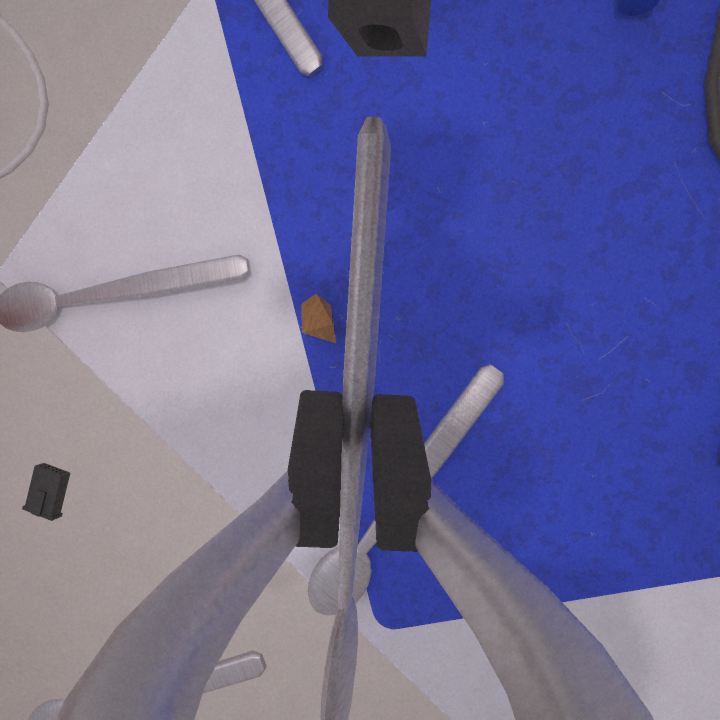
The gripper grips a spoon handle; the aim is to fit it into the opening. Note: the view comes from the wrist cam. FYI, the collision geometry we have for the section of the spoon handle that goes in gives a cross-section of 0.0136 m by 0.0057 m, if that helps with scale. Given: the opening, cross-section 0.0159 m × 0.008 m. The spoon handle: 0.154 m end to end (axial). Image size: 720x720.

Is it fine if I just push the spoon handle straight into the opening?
No. Swing the spoon handle's back end 5° away from the camera, pivoting on its leading end. Then push it straight in.

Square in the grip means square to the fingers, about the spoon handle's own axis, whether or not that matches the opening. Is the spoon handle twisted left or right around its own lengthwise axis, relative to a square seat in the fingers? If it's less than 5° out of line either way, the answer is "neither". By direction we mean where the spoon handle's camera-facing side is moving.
Left

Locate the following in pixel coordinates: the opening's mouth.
(381, 38)

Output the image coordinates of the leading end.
(376, 122)

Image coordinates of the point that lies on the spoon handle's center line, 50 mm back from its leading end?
(361, 351)

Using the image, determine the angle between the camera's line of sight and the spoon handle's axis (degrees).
75°

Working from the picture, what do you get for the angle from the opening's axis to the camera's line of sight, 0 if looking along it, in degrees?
73°

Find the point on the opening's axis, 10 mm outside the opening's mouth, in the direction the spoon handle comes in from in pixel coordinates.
(378, 90)

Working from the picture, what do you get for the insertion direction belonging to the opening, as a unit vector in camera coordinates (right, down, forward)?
[0.06, -0.97, -0.24]

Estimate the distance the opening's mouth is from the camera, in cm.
13.2 cm

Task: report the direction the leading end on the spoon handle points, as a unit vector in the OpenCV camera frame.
[0.06, -0.99, -0.15]

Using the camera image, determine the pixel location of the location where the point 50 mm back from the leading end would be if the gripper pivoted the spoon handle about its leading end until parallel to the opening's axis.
(361, 347)

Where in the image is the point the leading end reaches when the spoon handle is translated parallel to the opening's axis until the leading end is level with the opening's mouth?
(381, 38)

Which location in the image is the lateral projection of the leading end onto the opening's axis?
(376, 122)
